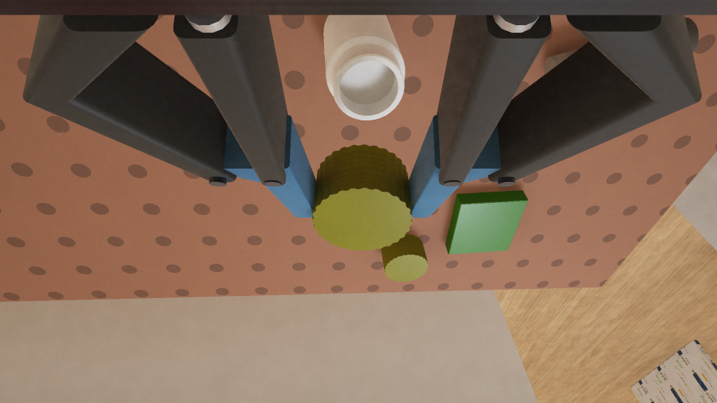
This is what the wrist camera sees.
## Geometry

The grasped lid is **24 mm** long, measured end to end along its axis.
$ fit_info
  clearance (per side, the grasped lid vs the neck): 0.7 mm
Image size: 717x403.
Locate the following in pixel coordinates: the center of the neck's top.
[368, 89]
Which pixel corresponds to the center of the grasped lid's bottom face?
[362, 179]
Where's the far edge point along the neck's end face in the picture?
[373, 119]
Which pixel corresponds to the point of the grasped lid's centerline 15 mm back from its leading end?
[362, 205]
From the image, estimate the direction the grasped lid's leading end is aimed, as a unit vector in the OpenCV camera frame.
[0.00, -0.75, 0.66]
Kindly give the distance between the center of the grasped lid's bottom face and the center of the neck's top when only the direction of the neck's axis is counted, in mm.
36.6
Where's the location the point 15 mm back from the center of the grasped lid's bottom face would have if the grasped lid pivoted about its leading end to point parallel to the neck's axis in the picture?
[365, 202]
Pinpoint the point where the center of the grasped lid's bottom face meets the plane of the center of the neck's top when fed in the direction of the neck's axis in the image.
[355, 132]
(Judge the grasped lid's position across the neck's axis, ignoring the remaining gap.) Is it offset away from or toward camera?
Away
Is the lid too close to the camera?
No.
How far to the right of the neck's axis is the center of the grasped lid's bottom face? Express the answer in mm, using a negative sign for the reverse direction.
-9.8
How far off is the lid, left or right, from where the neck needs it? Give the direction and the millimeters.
9.8 mm left
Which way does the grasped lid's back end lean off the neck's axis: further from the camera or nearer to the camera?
Further
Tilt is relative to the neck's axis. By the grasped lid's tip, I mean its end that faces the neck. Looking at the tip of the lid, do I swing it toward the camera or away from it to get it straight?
Away
